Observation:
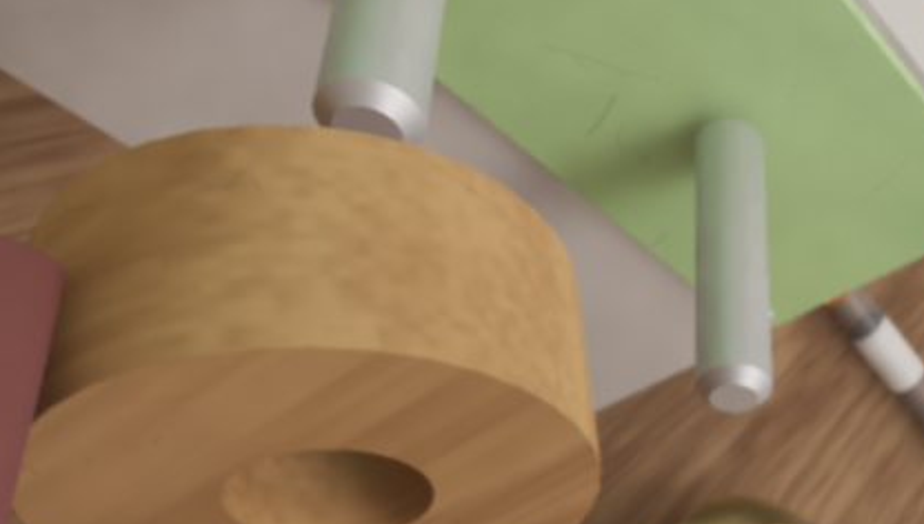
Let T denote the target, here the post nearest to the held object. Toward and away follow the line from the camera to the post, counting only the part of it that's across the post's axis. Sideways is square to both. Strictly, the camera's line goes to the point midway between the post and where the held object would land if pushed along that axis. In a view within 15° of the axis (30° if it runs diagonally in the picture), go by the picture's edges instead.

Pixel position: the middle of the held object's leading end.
[326, 298]
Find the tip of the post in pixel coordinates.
[367, 132]
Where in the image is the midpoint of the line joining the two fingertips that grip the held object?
[325, 416]
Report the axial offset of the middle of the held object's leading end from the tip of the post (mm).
26.0 mm
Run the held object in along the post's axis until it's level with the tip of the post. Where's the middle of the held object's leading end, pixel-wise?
[364, 99]
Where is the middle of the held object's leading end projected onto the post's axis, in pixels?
[331, 328]
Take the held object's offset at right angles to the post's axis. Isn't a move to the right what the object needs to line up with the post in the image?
Yes
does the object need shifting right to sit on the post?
yes
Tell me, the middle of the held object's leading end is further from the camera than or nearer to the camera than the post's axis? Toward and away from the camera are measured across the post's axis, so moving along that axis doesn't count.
nearer
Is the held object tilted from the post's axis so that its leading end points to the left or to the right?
left
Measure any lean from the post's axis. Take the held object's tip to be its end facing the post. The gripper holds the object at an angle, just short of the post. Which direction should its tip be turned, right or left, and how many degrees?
Right, 9 degrees
